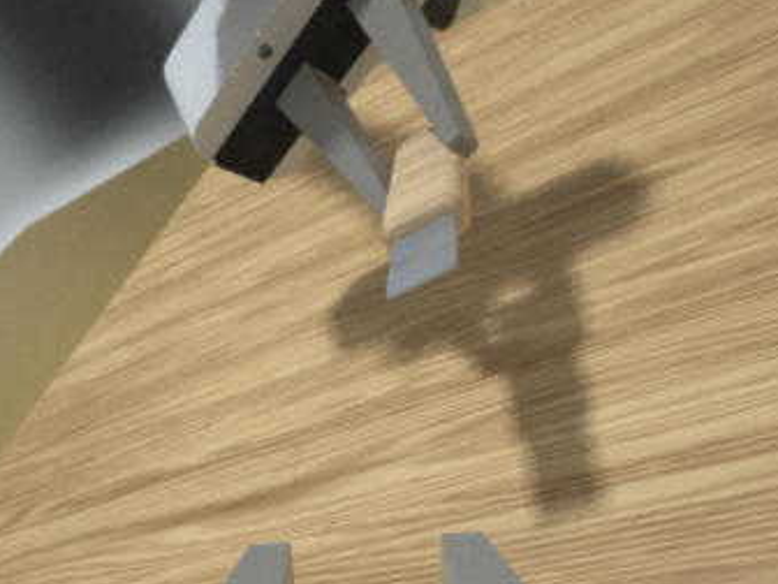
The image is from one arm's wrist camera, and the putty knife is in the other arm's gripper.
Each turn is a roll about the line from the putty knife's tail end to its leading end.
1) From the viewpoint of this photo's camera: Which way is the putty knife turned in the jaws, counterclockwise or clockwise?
Clockwise
